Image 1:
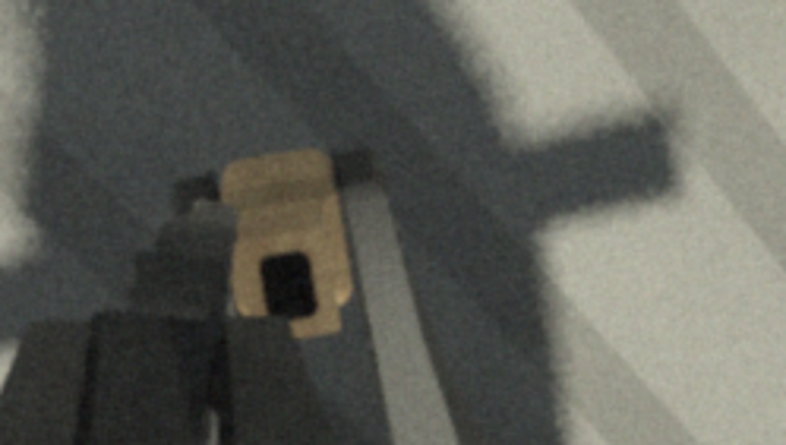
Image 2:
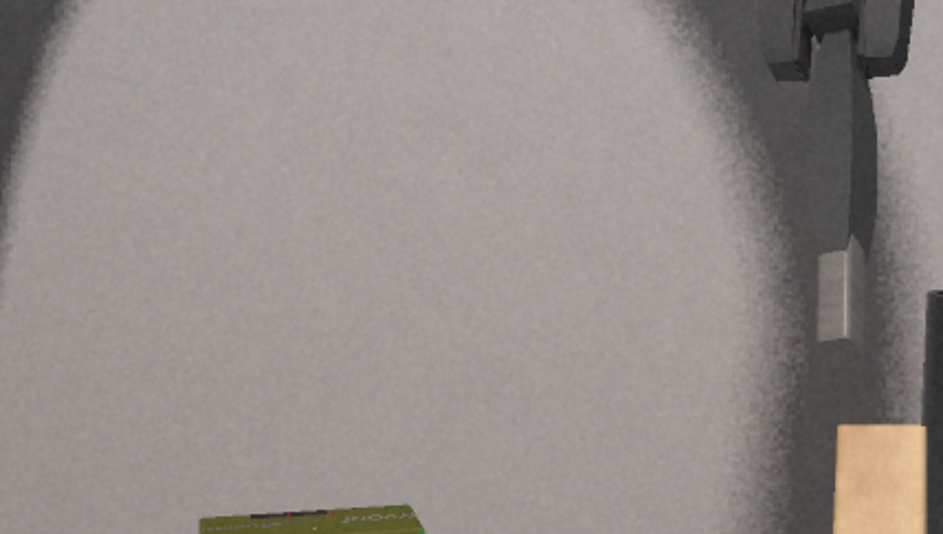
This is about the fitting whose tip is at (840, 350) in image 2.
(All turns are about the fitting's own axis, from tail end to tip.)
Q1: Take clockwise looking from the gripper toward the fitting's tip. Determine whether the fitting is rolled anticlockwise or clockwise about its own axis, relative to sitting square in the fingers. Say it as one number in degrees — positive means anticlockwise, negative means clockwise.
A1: -7.5
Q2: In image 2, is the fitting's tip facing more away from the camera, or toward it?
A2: toward
